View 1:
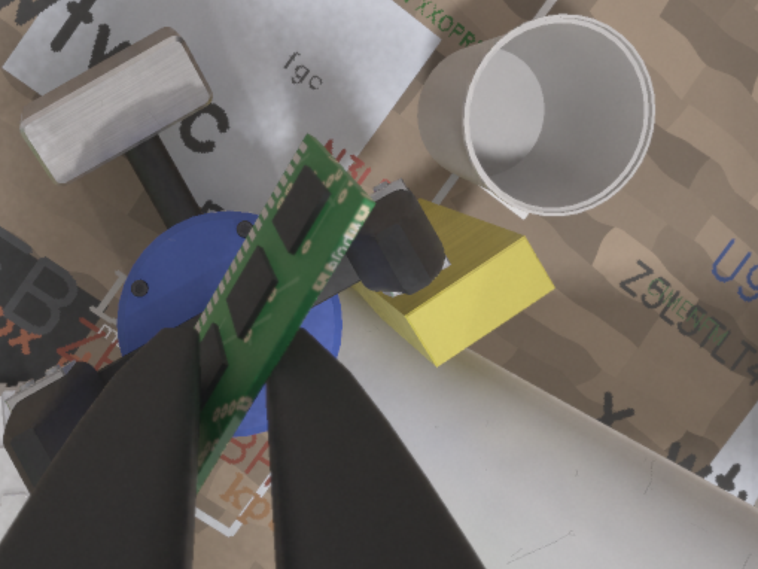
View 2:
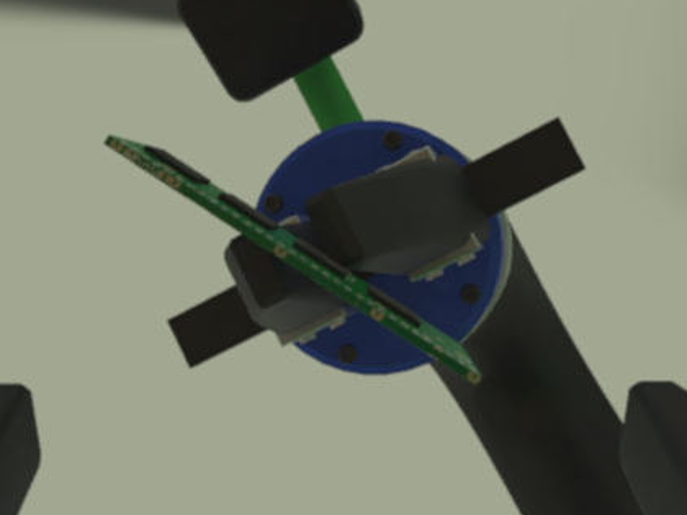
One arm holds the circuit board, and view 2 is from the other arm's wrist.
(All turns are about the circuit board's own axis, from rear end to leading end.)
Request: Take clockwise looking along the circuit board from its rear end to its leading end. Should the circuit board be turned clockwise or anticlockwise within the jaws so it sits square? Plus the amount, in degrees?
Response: 29 degrees anticlockwise

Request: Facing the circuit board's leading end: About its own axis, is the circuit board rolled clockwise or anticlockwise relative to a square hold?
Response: Anticlockwise

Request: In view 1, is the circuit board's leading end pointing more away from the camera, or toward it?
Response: Away

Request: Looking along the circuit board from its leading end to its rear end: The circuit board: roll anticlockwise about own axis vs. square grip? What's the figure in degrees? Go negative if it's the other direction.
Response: 29

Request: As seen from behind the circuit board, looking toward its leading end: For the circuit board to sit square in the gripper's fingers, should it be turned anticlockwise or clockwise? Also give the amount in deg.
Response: 29 degrees anticlockwise
